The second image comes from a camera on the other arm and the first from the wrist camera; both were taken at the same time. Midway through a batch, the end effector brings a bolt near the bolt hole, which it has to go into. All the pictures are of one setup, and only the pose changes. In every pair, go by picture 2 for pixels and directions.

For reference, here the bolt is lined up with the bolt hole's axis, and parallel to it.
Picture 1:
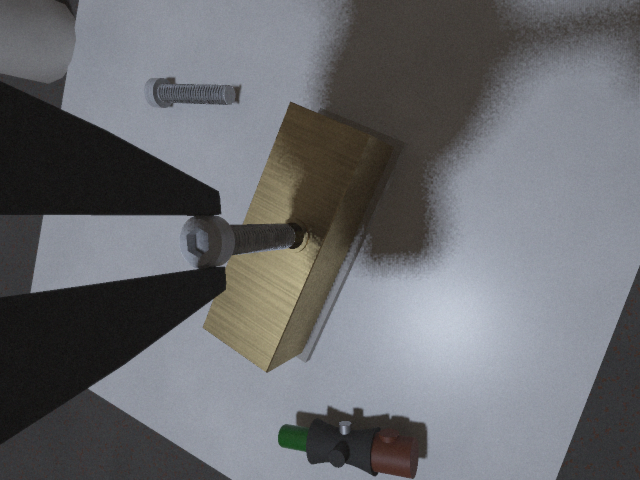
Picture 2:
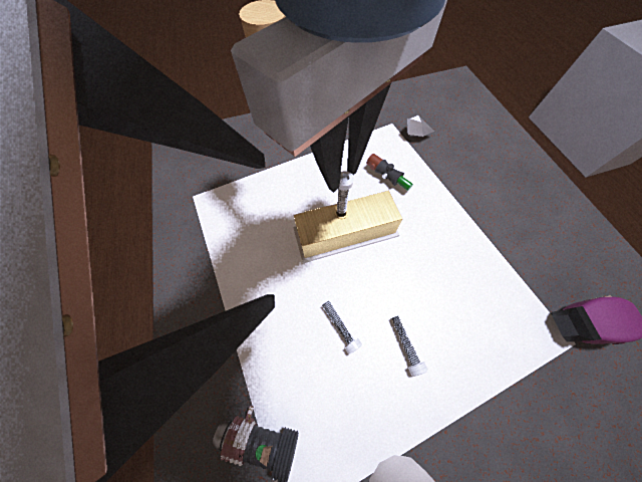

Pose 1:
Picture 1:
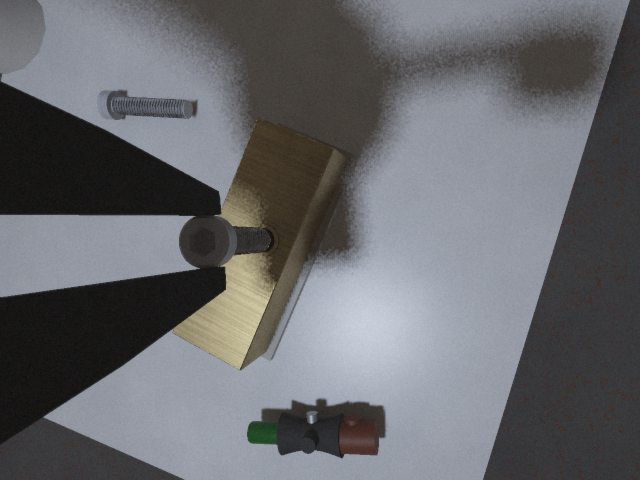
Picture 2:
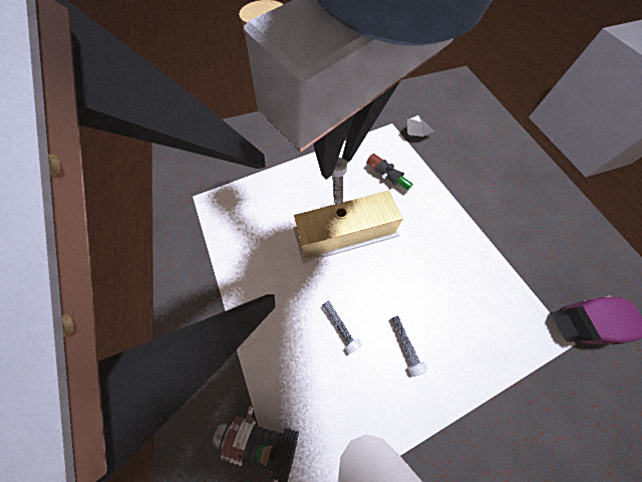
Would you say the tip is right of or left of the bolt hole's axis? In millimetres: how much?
left, 3.8 mm
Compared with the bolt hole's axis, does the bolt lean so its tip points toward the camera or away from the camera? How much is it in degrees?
toward, 2°
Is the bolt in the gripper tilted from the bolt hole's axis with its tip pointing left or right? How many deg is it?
right, 3°
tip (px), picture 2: (338, 200)
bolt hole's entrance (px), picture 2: (341, 212)
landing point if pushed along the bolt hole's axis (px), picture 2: (337, 209)
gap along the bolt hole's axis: 17.1 mm

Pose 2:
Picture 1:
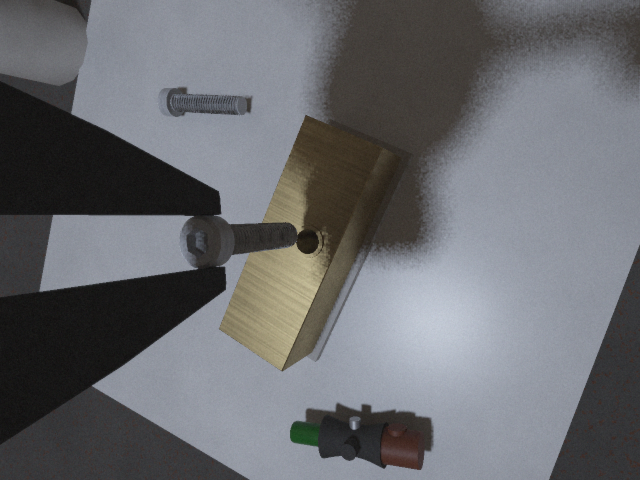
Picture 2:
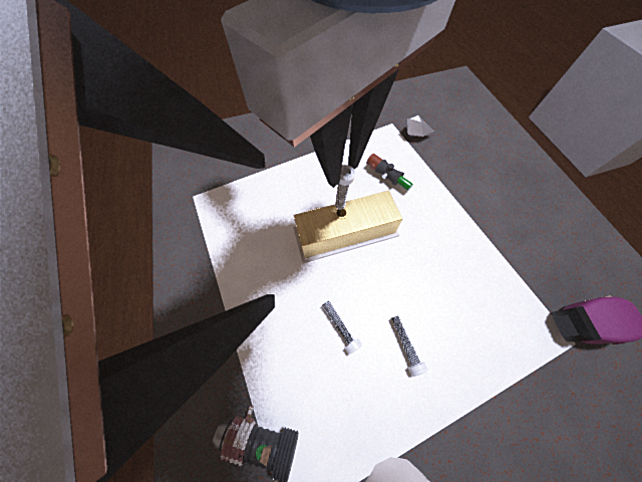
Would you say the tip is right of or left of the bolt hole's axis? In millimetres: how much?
left, 2.0 mm
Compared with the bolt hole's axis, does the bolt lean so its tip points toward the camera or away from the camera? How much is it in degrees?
away, 1°
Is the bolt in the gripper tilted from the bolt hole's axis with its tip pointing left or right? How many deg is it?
left, 3°
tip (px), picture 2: (339, 205)
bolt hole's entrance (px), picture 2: (341, 212)
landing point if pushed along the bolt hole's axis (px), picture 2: (339, 214)
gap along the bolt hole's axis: 18.0 mm

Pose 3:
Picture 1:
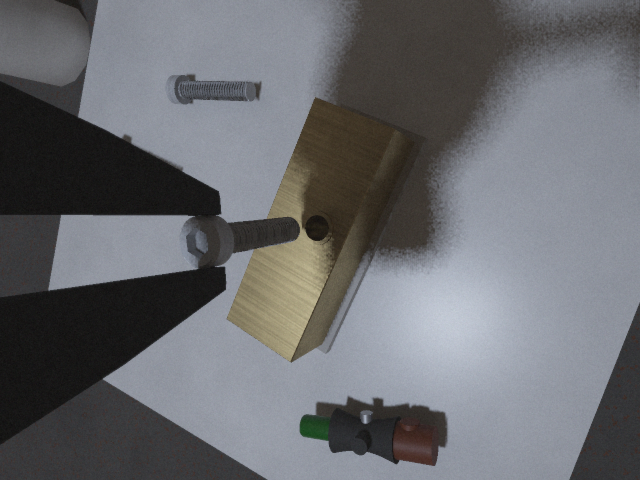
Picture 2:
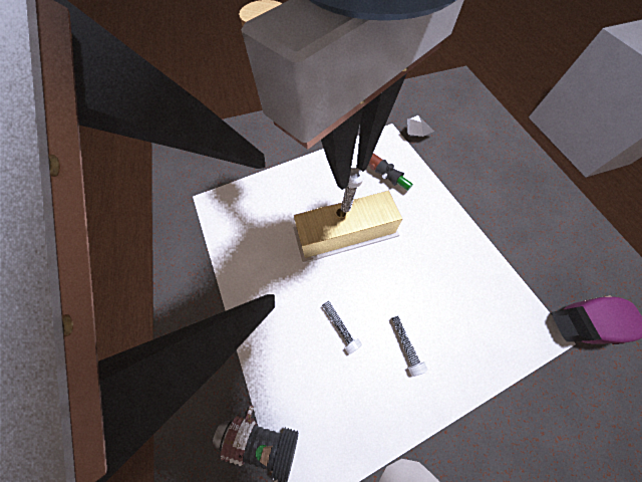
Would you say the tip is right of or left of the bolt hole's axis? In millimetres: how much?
right, 3.9 mm
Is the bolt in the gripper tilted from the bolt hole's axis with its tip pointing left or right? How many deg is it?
left, 4°
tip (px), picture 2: (345, 208)
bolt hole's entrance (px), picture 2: (341, 212)
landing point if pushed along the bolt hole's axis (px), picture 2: (344, 215)
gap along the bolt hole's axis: 14.2 mm

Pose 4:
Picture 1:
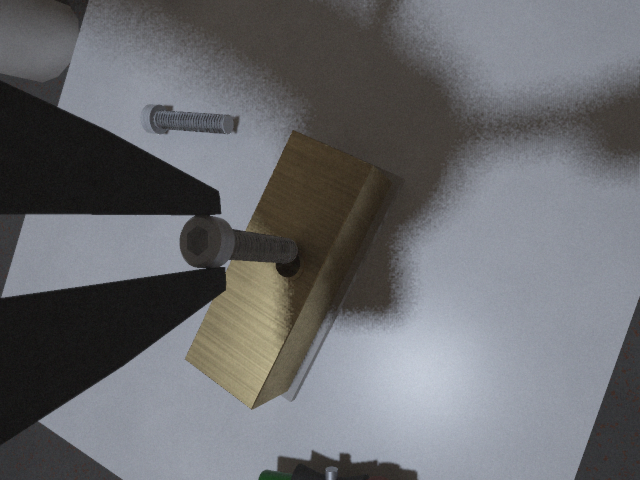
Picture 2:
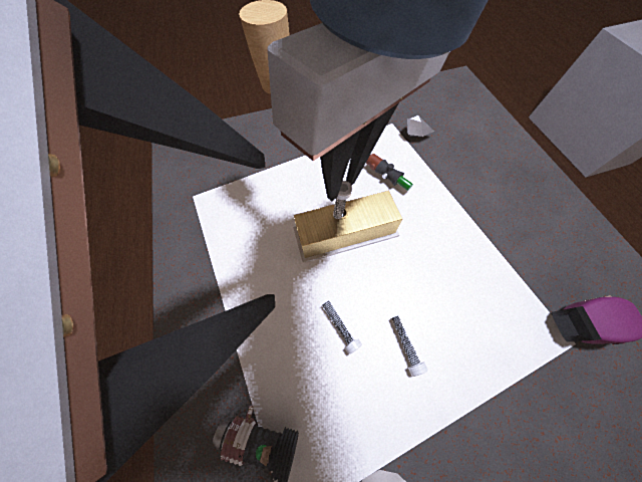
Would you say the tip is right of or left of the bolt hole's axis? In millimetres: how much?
left, 3.3 mm
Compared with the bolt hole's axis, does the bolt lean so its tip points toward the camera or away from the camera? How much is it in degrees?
away, 3°
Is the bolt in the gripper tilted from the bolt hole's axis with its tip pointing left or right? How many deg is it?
left, 3°
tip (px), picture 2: (337, 214)
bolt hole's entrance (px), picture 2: (341, 212)
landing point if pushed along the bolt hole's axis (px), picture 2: (337, 215)
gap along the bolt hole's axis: 1.0 mm
